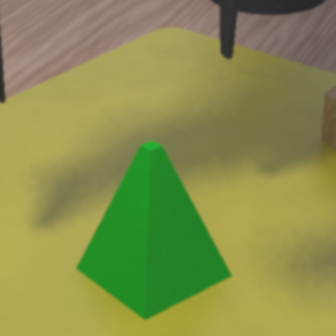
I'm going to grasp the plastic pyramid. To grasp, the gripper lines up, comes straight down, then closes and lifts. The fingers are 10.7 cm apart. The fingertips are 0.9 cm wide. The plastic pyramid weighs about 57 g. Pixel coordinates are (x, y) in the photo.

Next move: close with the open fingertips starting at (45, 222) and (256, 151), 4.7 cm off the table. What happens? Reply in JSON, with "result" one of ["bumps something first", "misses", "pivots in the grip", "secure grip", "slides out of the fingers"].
{"result": "secure grip"}
